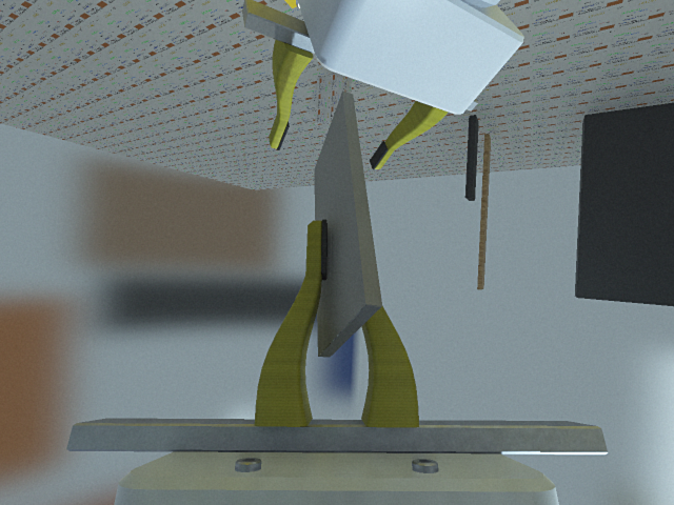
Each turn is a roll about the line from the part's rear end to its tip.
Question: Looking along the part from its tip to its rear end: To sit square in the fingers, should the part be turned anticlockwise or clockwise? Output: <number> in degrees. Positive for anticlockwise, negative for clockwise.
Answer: -18

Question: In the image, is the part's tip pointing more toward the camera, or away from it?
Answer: away

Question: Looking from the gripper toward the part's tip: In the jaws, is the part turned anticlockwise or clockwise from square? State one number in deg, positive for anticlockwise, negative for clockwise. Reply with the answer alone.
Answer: -18

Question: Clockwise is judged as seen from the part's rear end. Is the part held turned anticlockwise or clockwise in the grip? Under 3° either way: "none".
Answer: clockwise

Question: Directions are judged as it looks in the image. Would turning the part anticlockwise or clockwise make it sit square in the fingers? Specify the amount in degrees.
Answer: anticlockwise, 18°
